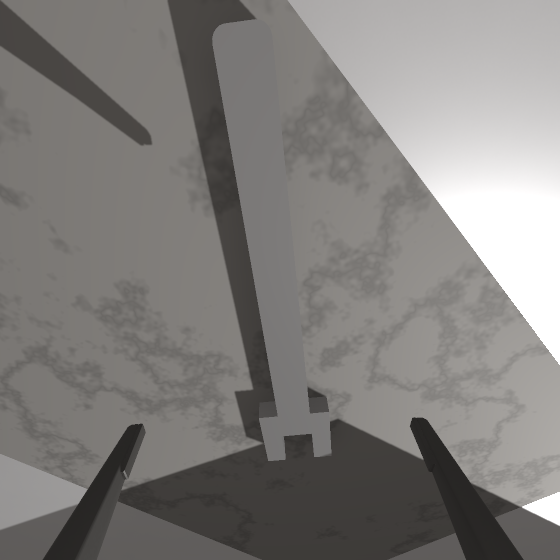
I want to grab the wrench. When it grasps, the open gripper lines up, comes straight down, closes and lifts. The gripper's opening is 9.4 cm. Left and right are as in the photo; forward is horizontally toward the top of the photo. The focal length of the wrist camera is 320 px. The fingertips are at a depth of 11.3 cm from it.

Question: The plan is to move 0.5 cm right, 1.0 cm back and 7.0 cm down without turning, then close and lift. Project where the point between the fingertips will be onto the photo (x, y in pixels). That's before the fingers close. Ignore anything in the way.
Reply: [284, 325]

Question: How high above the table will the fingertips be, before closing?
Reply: 0.6 cm

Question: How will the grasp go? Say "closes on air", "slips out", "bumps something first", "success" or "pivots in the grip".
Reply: success

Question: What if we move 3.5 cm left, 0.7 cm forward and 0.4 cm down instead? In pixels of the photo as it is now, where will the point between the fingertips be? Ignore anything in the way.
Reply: [178, 402]

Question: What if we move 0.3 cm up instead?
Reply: [278, 431]

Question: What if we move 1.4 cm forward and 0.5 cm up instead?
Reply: [278, 408]
